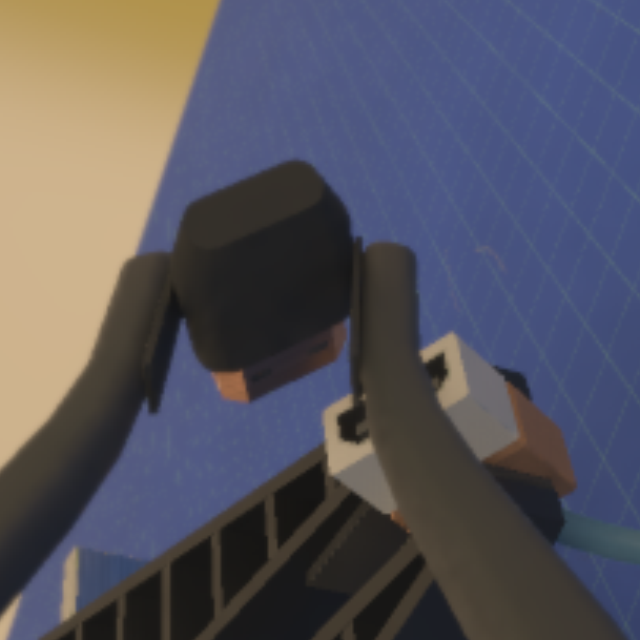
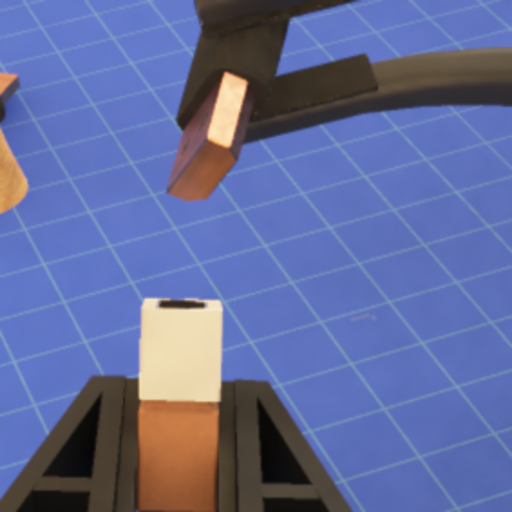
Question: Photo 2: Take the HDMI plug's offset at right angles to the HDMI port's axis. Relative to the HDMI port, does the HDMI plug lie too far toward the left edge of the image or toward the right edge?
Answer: It lies too far toward the right edge.
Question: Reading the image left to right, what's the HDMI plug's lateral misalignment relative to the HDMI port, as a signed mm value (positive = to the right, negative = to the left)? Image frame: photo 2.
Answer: +2 mm
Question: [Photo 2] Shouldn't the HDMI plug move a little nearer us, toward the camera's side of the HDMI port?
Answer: No
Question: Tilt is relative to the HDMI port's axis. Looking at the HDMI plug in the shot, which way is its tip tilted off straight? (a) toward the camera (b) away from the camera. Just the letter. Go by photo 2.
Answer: a
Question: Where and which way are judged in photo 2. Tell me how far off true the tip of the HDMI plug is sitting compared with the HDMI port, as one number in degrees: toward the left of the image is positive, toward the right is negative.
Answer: 12°
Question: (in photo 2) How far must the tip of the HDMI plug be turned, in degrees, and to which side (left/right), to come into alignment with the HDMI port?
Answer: 12 degrees, right
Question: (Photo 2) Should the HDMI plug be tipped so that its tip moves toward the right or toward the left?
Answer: Its tip should move toward the right.
